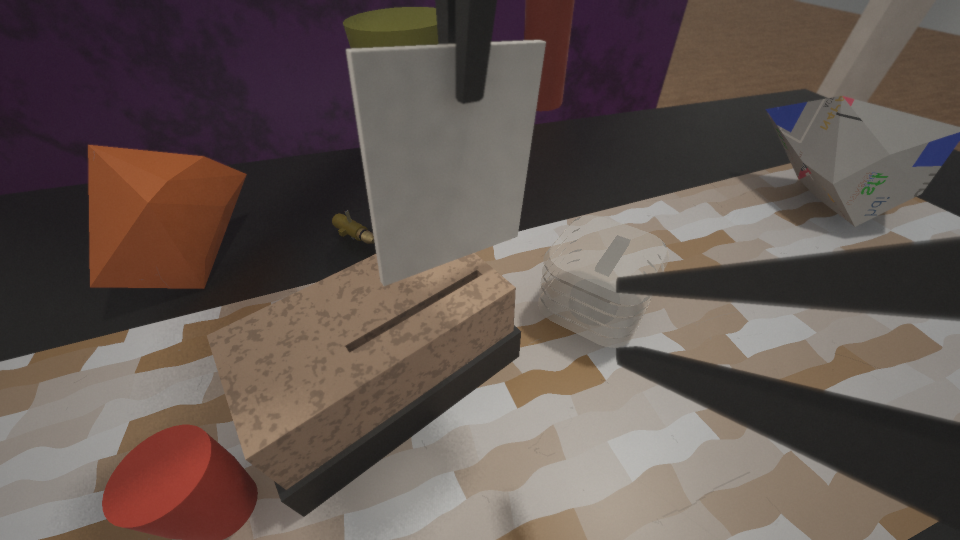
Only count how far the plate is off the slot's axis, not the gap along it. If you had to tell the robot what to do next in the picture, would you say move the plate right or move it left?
I'd say move it left.
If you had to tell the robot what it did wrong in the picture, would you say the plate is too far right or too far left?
I'd say it's too far right.
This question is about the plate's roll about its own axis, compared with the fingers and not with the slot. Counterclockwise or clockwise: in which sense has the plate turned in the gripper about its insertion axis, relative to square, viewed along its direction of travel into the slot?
Clockwise
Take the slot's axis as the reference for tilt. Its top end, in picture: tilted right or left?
right
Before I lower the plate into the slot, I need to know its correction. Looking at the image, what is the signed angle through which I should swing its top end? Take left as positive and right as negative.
6°
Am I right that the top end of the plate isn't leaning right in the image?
No
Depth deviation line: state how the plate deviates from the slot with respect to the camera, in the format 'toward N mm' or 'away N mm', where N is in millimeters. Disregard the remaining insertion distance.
away 8.2 mm
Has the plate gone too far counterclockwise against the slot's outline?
No
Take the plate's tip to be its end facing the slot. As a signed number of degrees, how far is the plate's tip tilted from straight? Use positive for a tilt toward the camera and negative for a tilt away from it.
+4°
